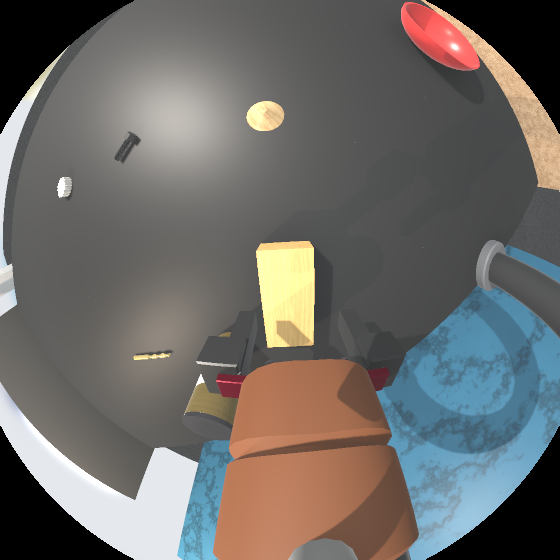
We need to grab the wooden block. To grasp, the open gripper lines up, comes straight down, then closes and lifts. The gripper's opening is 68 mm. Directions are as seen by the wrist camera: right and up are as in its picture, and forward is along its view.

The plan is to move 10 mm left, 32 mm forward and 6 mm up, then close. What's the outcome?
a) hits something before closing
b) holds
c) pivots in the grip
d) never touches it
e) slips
d

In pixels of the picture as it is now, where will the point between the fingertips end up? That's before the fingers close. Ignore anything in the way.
[284, 306]

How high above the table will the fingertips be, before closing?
41 mm

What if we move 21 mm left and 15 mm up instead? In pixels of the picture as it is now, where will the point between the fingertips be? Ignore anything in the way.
[272, 300]

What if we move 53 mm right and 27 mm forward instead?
[348, 311]

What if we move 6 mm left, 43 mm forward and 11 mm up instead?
[288, 300]

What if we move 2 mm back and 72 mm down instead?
[296, 394]

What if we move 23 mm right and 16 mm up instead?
[325, 299]

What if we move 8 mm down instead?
[297, 327]

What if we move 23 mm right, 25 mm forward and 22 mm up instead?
[319, 290]

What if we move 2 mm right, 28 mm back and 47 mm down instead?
[302, 385]
